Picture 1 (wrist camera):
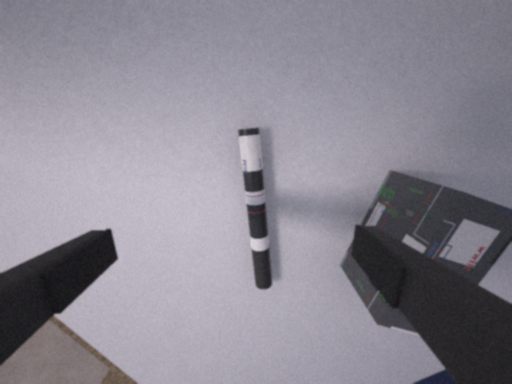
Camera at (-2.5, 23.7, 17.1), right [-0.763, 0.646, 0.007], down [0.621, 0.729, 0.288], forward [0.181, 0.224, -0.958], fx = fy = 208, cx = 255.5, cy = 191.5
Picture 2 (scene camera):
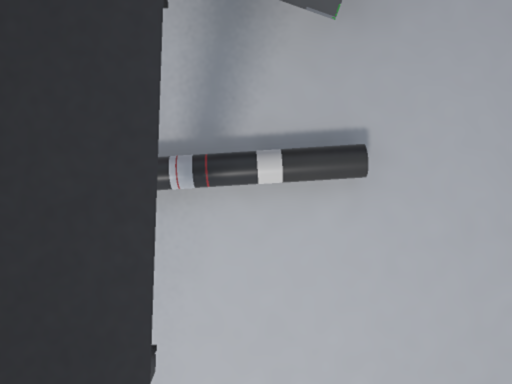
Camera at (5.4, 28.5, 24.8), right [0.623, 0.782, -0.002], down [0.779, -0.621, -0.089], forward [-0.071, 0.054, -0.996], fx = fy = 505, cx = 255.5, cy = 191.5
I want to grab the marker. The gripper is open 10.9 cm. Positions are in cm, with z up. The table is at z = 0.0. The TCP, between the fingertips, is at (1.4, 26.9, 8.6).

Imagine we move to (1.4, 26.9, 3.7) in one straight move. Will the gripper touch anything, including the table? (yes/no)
no

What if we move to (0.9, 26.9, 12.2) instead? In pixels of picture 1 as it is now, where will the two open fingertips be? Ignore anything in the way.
(46, 299) and (421, 293)

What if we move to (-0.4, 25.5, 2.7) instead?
(169, 171) and (325, 169)

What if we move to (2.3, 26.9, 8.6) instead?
(103, 254) and (336, 251)

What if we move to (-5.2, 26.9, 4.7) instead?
(230, 143) and (417, 140)

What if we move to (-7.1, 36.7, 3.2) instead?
(342, 228) and (489, 226)

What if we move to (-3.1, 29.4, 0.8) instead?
(238, 181) and (373, 179)

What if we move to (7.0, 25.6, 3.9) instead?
(91, 242) and (245, 240)

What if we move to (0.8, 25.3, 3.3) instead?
(151, 182) and (311, 179)
